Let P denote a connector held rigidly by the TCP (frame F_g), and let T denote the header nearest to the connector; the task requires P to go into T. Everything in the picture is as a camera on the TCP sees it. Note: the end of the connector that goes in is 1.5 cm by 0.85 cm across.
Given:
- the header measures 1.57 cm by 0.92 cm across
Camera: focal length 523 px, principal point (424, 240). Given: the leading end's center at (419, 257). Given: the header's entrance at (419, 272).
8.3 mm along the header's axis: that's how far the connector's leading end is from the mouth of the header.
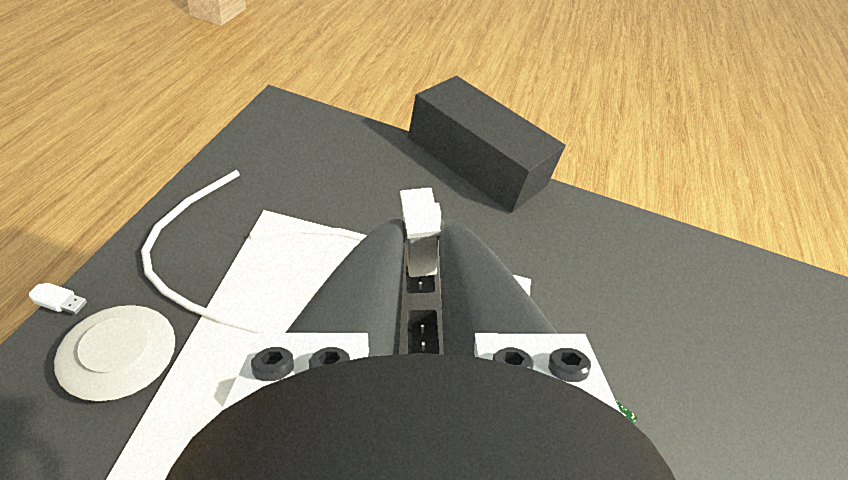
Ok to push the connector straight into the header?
No. Turn the connector 6° clockwise, as seen from its rear end. Then push it straight in.

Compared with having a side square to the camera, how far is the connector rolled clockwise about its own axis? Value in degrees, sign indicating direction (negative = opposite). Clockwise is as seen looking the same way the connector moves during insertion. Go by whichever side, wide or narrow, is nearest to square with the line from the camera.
-8

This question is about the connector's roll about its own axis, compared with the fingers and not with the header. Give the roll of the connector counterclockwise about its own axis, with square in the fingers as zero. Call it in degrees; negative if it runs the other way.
8
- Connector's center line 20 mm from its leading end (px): (419, 214)
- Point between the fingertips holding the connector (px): (421, 231)
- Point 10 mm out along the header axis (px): (419, 254)
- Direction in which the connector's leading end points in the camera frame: [0.00, 0.63, 0.77]
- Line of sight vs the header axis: 36°
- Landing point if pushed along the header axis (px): (420, 272)
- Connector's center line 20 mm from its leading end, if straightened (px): (419, 214)
